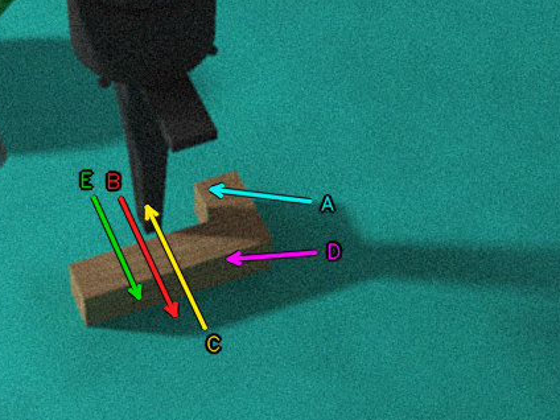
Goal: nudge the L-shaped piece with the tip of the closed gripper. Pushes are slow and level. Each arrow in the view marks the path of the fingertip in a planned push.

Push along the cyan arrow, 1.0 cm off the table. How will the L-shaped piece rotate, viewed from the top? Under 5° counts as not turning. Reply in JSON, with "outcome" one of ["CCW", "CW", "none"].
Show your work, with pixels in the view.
The push goes from [310, 201] to [211, 189].
In the view, it goes mostly left.
The center of mass is at [181, 254].
The push's line passes above the center of mass.
Pushing left, above the center of mass, turns it counterclockwise.
Answer: {"outcome": "CCW"}
